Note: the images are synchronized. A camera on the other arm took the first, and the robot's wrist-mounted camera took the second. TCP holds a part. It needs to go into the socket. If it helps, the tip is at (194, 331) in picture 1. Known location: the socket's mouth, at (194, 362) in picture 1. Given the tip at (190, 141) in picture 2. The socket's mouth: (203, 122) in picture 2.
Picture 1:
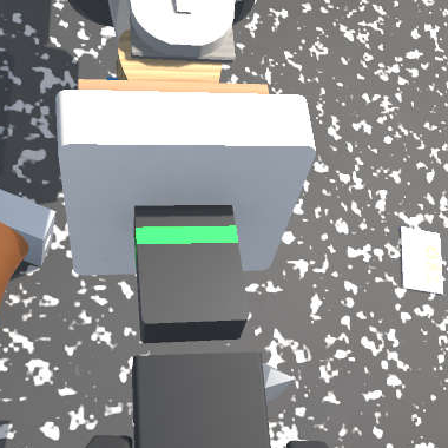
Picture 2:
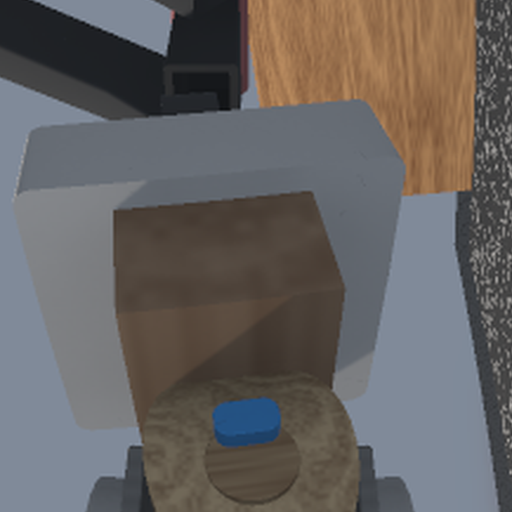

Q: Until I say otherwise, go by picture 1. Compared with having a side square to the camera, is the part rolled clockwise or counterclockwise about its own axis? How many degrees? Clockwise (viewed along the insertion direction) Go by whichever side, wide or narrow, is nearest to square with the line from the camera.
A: counterclockwise, 8.8°
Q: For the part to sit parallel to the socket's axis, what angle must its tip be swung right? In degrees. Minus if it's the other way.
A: -2.1
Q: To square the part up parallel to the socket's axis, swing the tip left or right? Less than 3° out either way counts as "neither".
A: neither
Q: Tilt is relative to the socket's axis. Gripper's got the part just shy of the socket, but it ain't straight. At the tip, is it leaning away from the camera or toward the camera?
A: Toward
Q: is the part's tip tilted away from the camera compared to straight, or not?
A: no
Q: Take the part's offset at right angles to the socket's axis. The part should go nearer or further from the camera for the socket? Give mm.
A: Further, 2 mm.
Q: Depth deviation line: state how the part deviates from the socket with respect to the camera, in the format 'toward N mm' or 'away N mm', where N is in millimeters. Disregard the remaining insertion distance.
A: toward 2 mm
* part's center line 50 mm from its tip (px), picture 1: (172, 125)
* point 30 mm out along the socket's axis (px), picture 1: (184, 213)
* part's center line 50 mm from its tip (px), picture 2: (233, 404)
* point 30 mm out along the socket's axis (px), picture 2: (192, 252)
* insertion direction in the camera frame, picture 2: [0.00, -0.55, 0.84]
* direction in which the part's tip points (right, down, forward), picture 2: [-0.15, -0.53, 0.83]
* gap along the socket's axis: 5 mm
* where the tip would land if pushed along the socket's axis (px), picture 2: (192, 122)
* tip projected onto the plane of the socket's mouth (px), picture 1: (196, 359)
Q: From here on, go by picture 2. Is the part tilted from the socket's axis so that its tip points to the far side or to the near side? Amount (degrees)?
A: far side, 2.0°
